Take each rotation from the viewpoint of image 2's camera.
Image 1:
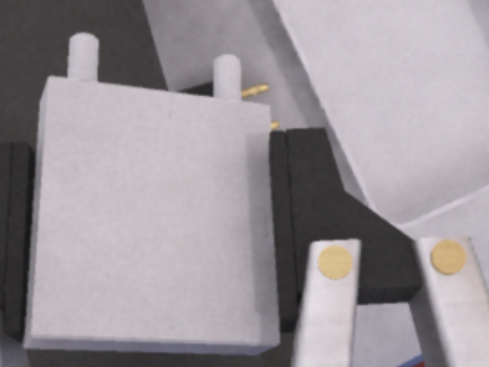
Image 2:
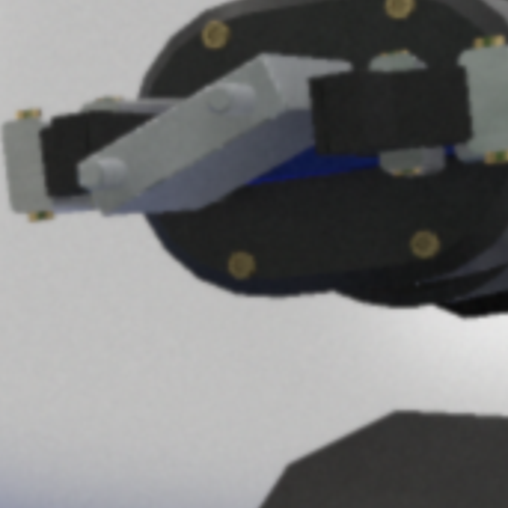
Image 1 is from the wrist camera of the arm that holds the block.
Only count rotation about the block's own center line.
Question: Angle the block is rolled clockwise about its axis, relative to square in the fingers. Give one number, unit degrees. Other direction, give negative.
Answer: -20.4
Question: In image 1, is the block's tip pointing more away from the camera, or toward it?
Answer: Away
